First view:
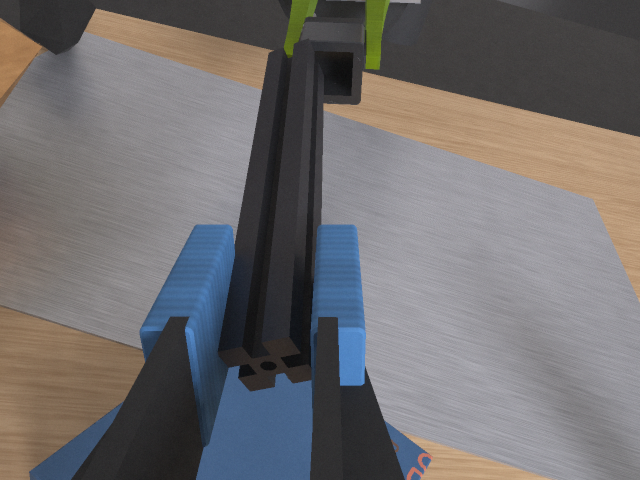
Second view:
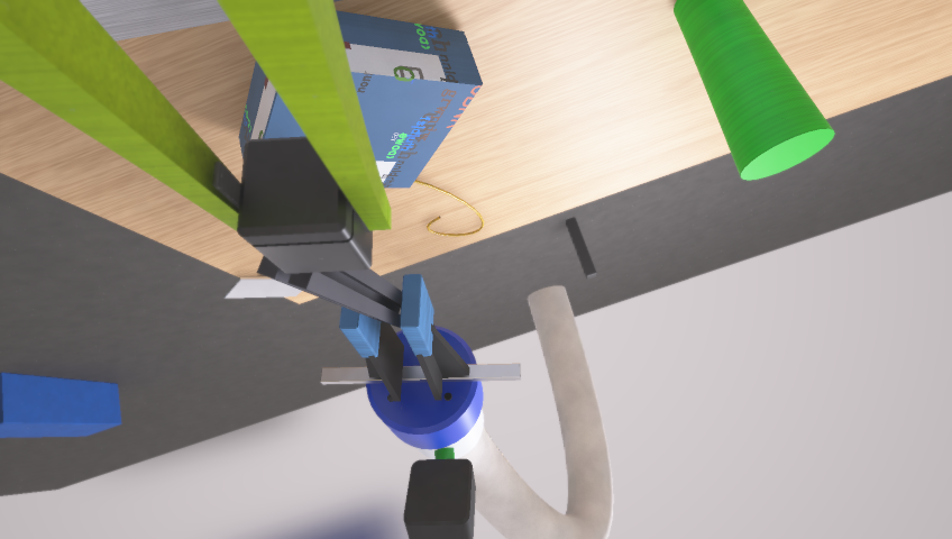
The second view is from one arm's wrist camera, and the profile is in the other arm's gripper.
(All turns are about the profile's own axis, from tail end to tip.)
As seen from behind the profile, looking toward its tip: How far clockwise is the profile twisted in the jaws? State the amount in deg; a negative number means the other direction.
-20
